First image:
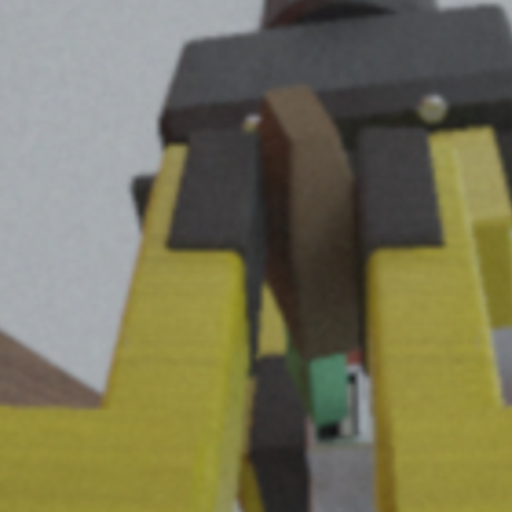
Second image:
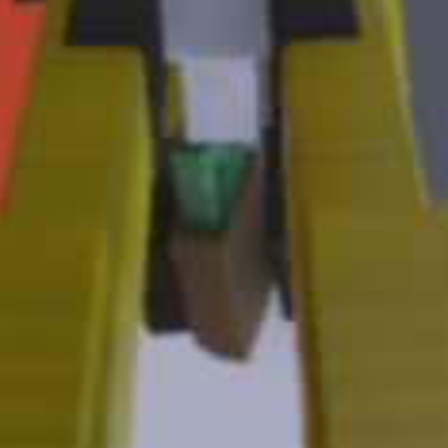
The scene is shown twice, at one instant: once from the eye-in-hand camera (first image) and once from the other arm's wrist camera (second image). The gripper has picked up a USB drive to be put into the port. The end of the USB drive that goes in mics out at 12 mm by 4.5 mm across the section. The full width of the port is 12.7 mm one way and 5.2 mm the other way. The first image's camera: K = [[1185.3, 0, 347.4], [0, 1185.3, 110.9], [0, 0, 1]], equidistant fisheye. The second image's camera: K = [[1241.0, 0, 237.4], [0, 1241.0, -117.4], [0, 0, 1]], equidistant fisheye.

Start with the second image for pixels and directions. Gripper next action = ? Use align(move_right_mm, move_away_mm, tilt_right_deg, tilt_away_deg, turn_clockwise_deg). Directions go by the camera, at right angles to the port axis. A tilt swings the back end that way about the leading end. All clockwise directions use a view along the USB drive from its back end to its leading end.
align(2.6, 0.9, -5, -1, 17)

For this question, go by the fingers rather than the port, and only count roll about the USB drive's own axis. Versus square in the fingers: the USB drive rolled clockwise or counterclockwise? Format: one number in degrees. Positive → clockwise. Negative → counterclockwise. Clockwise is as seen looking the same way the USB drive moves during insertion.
-17

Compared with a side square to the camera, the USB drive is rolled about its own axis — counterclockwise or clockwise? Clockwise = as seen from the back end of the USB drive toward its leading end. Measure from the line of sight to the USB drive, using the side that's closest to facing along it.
counterclockwise
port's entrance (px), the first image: (339, 404)
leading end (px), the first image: (317, 392)
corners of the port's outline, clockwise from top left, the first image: (318, 374), (359, 370), (361, 437), (317, 441)
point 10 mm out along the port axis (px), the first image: (328, 341)
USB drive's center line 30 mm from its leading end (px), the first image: (303, 184)
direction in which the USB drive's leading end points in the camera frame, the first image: [0.03, 0.88, 0.47]
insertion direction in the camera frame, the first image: [0.13, 0.89, 0.45]
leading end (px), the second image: (201, 117)
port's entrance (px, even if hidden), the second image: (222, 101)
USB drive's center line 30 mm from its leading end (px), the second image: (234, 287)
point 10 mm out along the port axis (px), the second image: (225, 165)
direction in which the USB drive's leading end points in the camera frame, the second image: [-0.12, -0.86, -0.49]
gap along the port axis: 1.5 mm
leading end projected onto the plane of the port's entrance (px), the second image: (200, 107)
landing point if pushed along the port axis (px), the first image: (318, 401)

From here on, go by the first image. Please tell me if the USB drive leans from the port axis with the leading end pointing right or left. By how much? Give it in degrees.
left, 5°

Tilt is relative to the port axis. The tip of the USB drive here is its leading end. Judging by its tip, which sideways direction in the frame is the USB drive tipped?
Left
